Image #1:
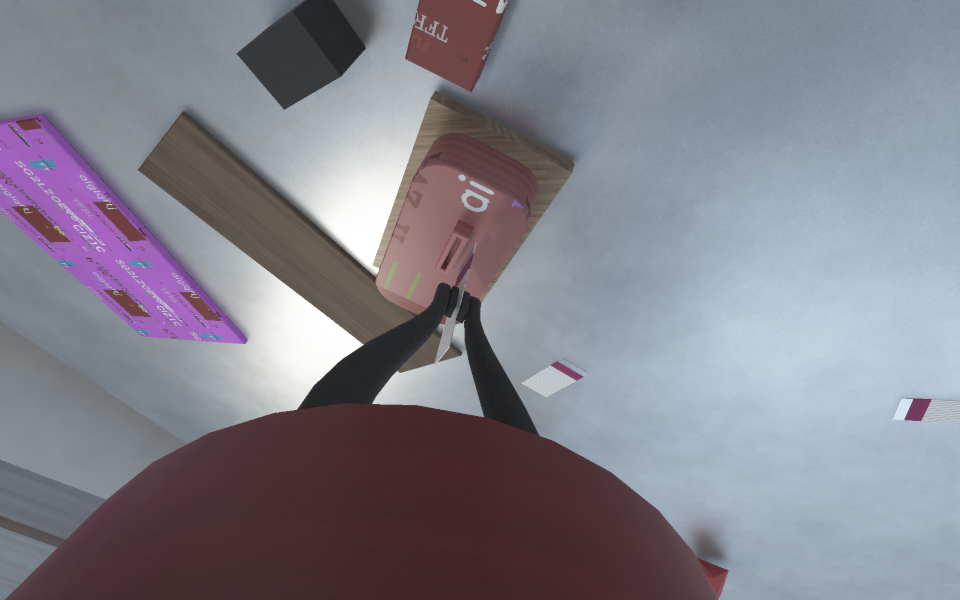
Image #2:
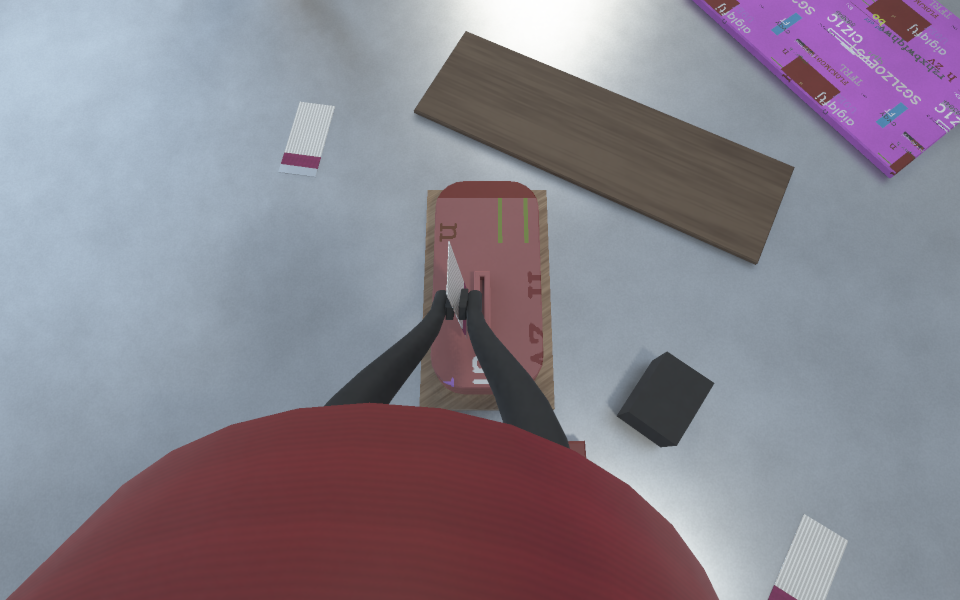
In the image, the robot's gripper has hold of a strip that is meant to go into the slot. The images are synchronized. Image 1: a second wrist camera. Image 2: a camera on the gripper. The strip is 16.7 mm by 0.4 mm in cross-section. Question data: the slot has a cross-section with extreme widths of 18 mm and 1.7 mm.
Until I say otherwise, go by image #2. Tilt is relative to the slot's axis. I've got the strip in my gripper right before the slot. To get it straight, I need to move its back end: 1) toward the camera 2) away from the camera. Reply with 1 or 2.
1
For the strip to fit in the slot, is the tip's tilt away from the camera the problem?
No
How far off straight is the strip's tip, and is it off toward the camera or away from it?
7°, toward the camera
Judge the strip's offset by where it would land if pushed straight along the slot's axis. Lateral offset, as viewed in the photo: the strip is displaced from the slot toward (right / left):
Left
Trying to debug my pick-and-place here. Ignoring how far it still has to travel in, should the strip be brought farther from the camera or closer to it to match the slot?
Farther
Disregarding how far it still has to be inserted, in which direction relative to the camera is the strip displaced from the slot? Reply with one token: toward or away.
toward
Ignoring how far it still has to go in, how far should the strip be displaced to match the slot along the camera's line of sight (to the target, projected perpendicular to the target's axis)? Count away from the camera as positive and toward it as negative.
+6 mm
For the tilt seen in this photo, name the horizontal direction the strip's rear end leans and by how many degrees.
Left, 6°
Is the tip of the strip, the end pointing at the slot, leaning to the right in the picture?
Yes
